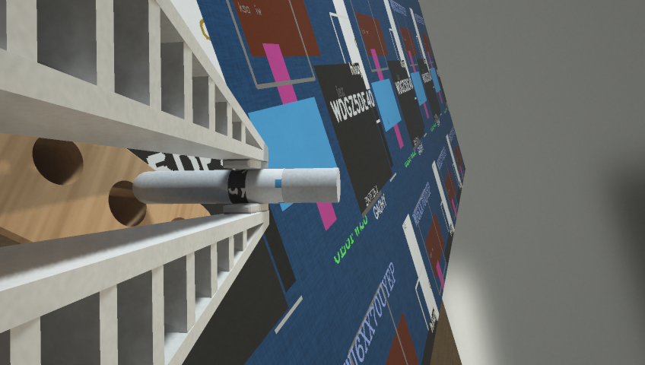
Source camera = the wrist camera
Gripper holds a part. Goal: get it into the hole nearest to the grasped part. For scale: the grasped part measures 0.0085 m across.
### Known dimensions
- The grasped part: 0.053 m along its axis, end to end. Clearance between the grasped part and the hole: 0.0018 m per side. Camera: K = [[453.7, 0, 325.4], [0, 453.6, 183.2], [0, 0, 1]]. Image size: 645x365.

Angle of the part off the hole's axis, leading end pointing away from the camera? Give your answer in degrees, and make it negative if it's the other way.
-13
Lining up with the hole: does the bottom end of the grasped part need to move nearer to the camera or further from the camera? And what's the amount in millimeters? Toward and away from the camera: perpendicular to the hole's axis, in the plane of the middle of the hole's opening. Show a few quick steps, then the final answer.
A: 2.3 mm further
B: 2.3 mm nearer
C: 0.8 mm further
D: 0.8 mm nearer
Leading end at (135, 187), hole at (128, 203)
Gap along the axis ≈ 1.6 mm
Pushed straight in, it lands at (130, 189)
Its miss has a component of 6.8 px further from the camera
Scale that way ≈ 2.97 px/mm
Offset = 6.8 / 2.97 = 2.3 mm
Answer: B
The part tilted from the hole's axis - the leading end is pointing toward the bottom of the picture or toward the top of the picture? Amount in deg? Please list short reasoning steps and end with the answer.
Leading end at (135, 187)
50 mm back along its center line: (325, 185)
If it were straight, that would be at (303, 135)
The difference has a component of 56.4 px toward the bottom of the picture
At about 4.31 px/mm, that's 56.4 / 4.31 = 13.1 mm
Its tail end leans asin(13.1 / 50) = 15° that way, so its leading end points toward the top of the picture
Answer: 15° up
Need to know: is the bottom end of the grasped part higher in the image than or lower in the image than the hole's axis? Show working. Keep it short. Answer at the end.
Leading end at (135, 187), hole at (128, 203)
Gap along the axis ≈ 1.6 mm
Pushed straight in, it lands at (130, 189)
Its miss has a component of 12.8 px toward the top of the picture
Scale that way ≈ 3.87 px/mm
Offset = 12.8 / 3.87 = 3.3 mm
Answer: higher
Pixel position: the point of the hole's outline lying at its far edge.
(145, 198)
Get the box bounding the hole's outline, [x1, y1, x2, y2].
[108, 180, 146, 226]
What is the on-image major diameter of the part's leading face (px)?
15
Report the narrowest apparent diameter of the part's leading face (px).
8
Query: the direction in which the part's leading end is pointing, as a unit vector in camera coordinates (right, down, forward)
[-0.99, 0.01, 0.13]
